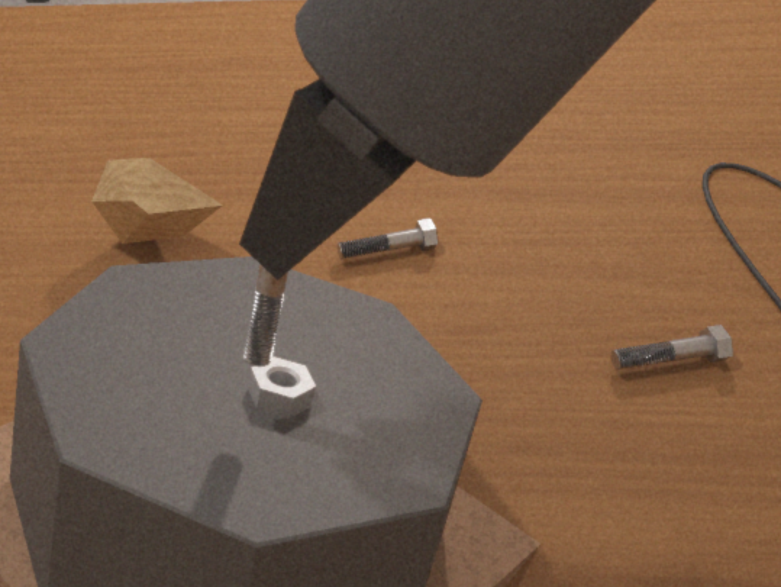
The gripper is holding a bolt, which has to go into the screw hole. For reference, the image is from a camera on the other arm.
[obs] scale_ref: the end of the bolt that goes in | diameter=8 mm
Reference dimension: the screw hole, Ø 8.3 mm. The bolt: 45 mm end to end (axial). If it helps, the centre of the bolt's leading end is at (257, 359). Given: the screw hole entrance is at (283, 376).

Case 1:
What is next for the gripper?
Shift the bolt 8.3 mm to the right and 11.8 mm away from the viewer. Then guide it straight in.

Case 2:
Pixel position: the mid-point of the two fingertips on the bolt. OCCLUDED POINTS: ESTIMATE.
(276, 246)

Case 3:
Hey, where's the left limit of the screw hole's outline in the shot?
(269, 373)

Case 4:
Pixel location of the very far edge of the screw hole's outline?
(284, 368)

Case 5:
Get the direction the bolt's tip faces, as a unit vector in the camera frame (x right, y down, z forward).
[-0.15, 0.91, 0.38]

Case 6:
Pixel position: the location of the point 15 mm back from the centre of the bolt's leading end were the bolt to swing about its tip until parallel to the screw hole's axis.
(265, 313)

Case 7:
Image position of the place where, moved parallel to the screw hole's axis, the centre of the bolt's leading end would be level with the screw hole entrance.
(250, 394)
